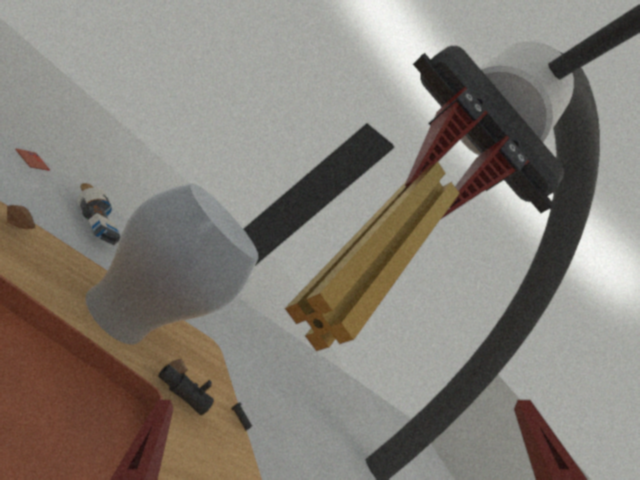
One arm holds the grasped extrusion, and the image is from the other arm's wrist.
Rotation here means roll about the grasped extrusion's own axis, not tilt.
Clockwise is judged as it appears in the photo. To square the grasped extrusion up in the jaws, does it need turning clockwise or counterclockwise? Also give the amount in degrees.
Counterclockwise, 8°
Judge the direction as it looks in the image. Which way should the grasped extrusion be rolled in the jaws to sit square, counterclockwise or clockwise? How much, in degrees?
Counterclockwise, 8°
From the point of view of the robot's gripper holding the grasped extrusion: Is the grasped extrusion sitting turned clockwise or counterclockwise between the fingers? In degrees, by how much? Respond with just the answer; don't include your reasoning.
Counterclockwise, 8°
